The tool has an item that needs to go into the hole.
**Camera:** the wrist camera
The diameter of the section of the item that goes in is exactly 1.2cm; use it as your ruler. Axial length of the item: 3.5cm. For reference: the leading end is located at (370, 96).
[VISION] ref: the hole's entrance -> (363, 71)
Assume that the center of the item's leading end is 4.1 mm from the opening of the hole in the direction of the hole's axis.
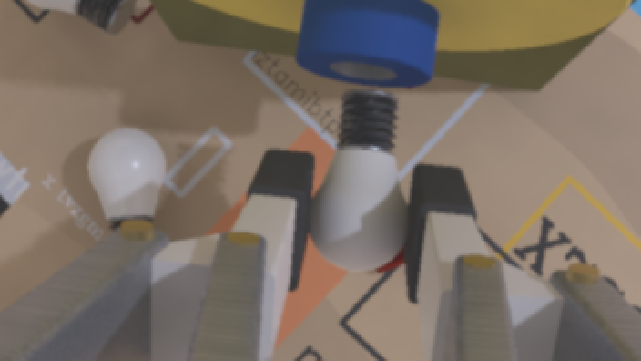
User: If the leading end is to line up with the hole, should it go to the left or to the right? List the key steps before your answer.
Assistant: Leading end at (370, 96), hole at (363, 71)
Gap along the axis ≈ 4.1 mm
Pushed straight in, it lands at (373, 77)
Its miss has a component of 10.8 px to the right
Scale that way ≈ 5.06 px/mm
Offset = 10.8 / 5.06 = 2.1 mm
Answer: left
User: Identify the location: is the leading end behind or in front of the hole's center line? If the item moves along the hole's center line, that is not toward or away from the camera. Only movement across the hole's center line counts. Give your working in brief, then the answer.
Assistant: Leading end at (370, 96), hole at (363, 71)
Gap along the axis ≈ 4.1 mm
Pushed straight in, it lands at (373, 77)
Its miss has a component of 4.4 px away from the viewer
Scale that way ≈ 1.12 px/mm
Offset = 4.4 / 1.12 = 3.9 mm
Answer: behind
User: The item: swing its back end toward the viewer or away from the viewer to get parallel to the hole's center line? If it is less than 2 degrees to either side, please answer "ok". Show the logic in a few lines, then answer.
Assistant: If it were straight, the item would be seen about 79° from end-on
It's seen about 74° from end-on
Its back end leans 79 - 74 = 5° toward the viewer, so its leading end points away from the viewer
Answer: away
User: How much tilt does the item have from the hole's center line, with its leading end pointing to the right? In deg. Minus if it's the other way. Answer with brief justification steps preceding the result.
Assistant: Leading end at (370, 96)
30 mm back along its center line: (355, 246)
If it were straight, that would be at (349, 246)
The difference has a component of 6.1 px to the right
At about 5.16 px/mm, that's 6.1 / 5.16 = 1.2 mm
Its back end leans asin(1.2 / 30) = 2° that way, so its leading end points to the left
Answer: -2
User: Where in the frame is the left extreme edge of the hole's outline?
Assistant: (329, 66)
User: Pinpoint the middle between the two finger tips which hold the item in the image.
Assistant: (359, 202)
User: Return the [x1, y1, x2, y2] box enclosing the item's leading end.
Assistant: [342, 88, 399, 104]
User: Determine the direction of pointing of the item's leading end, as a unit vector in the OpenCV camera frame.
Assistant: [0.09, -0.97, 0.22]
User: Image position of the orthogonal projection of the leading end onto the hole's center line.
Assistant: (360, 91)
